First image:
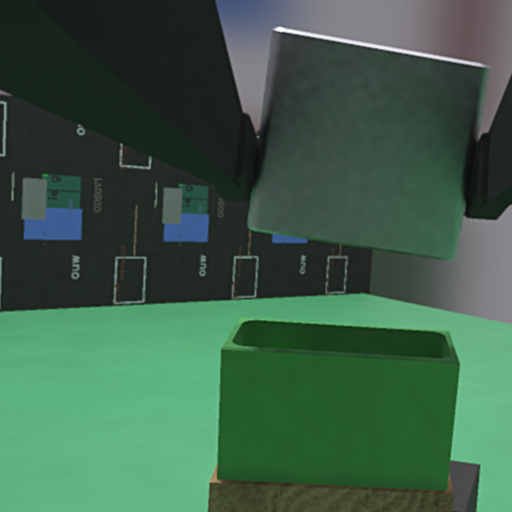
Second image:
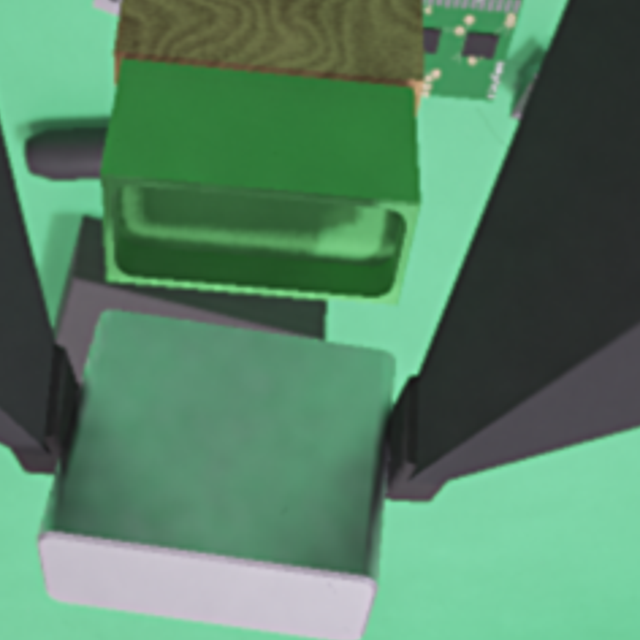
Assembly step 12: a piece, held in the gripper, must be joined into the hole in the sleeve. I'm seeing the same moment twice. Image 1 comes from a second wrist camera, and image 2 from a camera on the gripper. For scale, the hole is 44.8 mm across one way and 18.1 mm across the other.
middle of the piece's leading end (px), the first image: (353, 239)
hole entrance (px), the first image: (343, 338)
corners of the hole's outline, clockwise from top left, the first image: (244, 319), (444, 331), (452, 359), (229, 345)
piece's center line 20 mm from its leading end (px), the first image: (367, 145)
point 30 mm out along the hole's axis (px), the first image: (353, 197)
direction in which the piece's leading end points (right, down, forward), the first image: [-0.17, 0.97, 0.20]
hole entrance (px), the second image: (257, 244)
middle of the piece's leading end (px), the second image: (246, 366)
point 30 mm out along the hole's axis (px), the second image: (248, 391)
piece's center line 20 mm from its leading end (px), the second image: (227, 472)
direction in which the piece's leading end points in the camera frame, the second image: [0.11, -0.83, 0.54]
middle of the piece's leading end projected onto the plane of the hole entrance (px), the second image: (252, 270)
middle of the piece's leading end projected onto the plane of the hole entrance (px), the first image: (346, 330)
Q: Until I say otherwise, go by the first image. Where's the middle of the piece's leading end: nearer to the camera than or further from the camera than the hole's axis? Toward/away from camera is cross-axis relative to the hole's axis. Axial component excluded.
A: further
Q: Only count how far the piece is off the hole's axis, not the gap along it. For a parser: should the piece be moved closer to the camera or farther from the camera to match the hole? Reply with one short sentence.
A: It should be moved closer to the camera.
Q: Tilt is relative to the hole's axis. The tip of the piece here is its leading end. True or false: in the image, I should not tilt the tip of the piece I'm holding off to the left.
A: True
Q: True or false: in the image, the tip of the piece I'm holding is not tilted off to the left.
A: False
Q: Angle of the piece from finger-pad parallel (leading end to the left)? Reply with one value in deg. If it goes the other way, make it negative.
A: 5
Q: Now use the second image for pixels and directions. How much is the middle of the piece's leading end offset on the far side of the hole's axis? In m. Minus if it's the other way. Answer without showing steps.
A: 0.0054
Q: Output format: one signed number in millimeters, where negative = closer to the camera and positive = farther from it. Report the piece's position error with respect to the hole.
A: 5.4
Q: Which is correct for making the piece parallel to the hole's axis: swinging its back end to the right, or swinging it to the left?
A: right
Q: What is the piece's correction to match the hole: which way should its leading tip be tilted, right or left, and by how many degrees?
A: Left, 5 degrees
